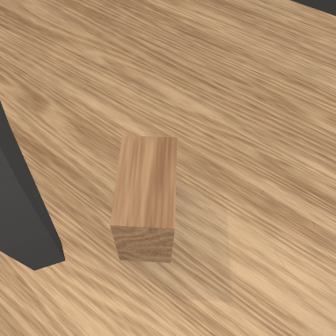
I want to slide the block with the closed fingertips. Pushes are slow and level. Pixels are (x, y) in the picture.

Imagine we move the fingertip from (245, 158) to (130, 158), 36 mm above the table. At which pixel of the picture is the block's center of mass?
(147, 201)

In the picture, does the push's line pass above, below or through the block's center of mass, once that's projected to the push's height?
Above it

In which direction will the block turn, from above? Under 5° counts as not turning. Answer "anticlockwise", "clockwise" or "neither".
anticlockwise
